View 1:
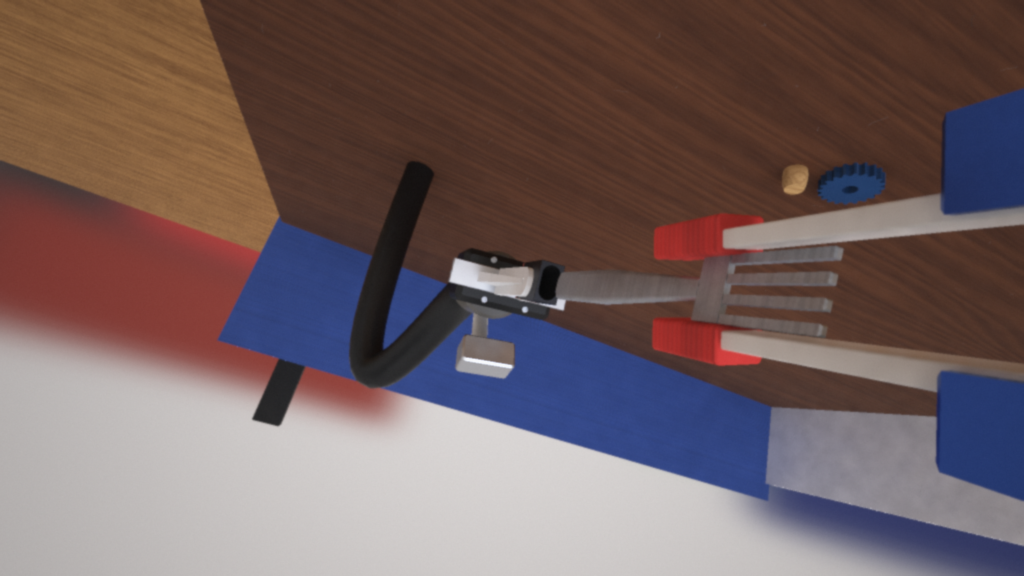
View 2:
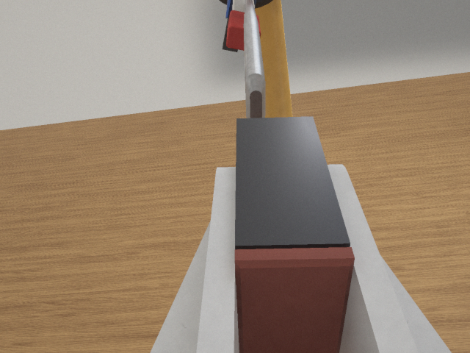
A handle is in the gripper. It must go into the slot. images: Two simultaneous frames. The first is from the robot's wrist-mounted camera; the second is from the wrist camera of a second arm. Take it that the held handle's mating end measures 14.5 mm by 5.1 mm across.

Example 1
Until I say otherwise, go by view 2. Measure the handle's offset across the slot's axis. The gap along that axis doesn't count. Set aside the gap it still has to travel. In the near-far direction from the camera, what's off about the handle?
It's too near the camera.

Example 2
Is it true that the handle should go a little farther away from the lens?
Yes

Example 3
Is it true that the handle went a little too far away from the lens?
No

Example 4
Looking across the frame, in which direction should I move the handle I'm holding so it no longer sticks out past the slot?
To the right.

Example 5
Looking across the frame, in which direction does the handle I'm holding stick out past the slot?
To the left.
